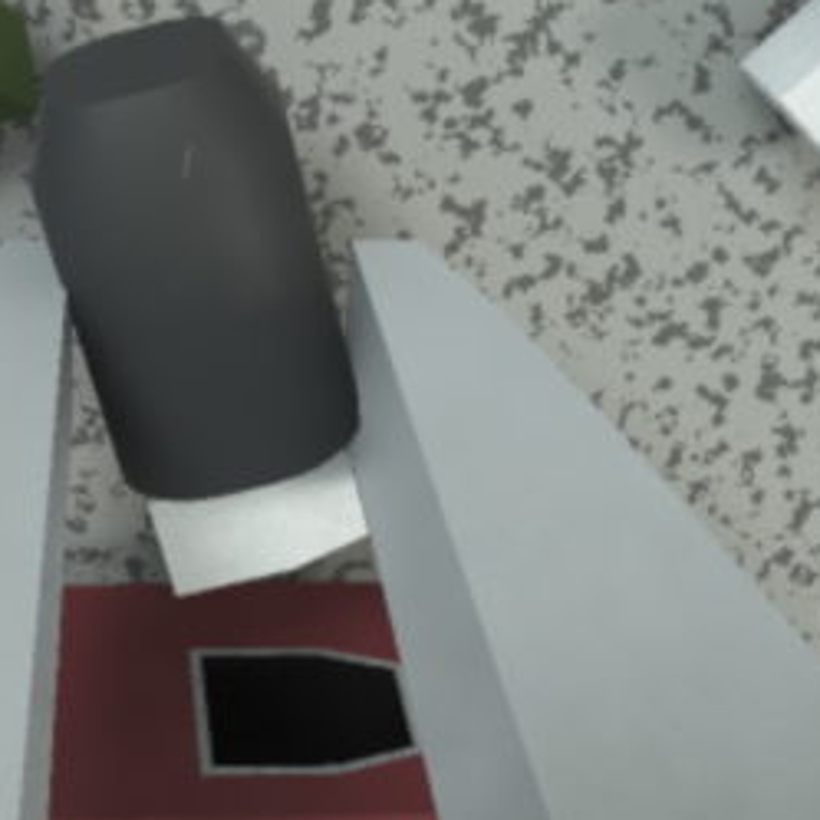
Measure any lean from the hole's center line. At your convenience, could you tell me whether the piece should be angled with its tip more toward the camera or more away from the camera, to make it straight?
Toward
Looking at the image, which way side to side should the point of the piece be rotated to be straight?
Left
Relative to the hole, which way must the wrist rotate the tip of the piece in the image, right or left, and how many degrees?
Left, 15 degrees
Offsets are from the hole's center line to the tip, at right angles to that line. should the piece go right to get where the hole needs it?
yes
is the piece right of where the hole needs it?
no
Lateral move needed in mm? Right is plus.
3 mm
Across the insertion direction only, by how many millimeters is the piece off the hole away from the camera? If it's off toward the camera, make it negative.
+6 mm
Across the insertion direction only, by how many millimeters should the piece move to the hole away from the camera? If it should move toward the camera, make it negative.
-6 mm
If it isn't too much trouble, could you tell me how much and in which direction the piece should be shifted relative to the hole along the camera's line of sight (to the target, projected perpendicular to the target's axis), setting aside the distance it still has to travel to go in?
6 mm toward the camera
